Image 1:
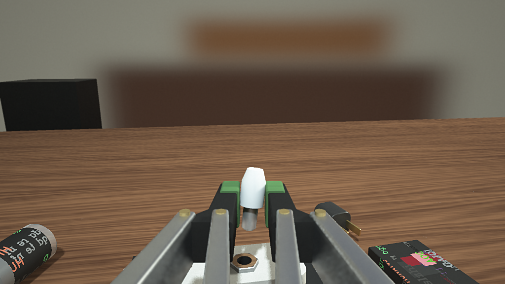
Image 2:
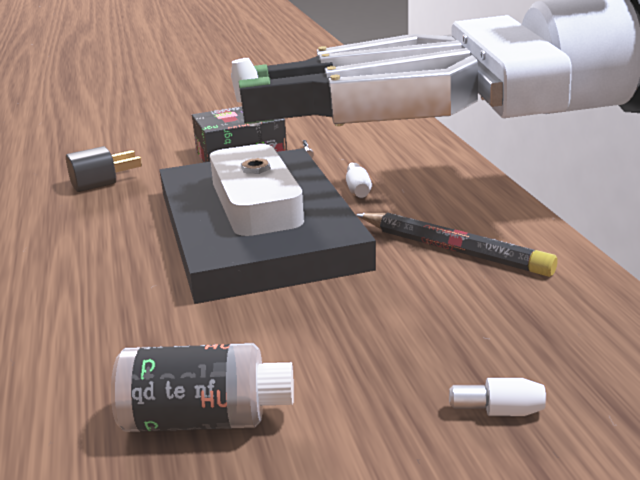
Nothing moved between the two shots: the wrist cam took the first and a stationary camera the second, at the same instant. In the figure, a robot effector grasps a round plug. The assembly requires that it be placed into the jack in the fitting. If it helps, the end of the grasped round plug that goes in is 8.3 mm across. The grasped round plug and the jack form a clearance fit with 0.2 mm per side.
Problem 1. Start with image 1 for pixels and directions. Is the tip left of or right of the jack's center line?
Right
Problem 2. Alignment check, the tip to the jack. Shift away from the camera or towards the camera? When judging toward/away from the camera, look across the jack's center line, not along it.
Away
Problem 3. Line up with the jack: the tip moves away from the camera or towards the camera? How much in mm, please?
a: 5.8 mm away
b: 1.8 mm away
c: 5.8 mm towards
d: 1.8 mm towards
b
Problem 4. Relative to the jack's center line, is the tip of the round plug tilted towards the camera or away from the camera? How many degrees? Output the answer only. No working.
8° towards
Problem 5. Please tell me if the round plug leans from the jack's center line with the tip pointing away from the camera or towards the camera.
Towards
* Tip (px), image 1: (248, 228)
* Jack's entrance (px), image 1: (244, 260)
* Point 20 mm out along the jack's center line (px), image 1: (244, 229)
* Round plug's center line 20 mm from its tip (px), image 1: (252, 194)
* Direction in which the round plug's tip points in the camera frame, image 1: [-0.11, 0.99, 0.10]
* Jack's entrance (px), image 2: (255, 163)
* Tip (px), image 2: (255, 124)
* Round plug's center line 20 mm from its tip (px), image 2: (246, 87)
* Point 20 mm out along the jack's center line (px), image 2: (252, 128)
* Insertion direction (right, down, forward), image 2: [0.04, 0.89, 0.45]
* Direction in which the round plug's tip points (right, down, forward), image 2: [0.19, 0.91, 0.36]
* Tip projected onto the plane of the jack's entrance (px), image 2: (258, 161)
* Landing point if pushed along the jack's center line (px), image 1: (248, 262)
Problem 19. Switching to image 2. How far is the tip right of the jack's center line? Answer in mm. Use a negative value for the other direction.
1.7
